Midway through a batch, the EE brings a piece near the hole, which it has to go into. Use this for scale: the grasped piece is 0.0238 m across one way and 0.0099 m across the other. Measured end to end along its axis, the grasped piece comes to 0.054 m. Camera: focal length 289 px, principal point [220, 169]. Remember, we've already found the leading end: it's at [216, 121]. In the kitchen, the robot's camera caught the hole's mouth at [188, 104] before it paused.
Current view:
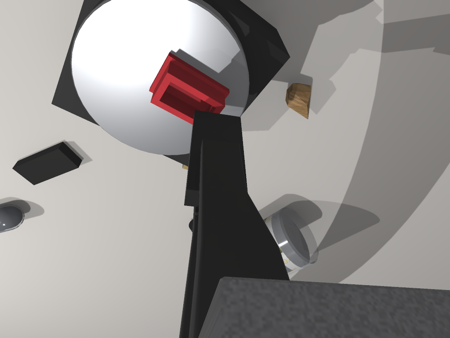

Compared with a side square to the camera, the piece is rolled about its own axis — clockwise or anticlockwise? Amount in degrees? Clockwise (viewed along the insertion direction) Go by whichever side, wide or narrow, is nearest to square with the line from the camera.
Clockwise, 9.3°
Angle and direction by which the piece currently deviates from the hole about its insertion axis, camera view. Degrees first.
23.7° counterclockwise
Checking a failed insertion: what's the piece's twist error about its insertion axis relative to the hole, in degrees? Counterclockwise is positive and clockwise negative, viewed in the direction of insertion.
23.7°
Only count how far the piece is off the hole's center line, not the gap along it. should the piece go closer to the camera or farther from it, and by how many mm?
closer to the camera, 8.7 mm
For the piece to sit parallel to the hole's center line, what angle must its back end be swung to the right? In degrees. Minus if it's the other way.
0.8
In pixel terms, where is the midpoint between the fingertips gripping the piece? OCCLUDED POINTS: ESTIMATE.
[216, 163]
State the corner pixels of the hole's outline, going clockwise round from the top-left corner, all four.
[170, 81], [216, 108], [203, 124], [159, 100]
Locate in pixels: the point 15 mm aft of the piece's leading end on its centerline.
[216, 139]
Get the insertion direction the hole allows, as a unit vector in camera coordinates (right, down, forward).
[-0.02, -0.69, 0.73]
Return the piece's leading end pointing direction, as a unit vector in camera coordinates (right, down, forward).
[0.00, -0.70, 0.71]
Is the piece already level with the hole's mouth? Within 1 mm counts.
Yes
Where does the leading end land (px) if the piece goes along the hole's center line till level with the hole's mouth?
[216, 120]
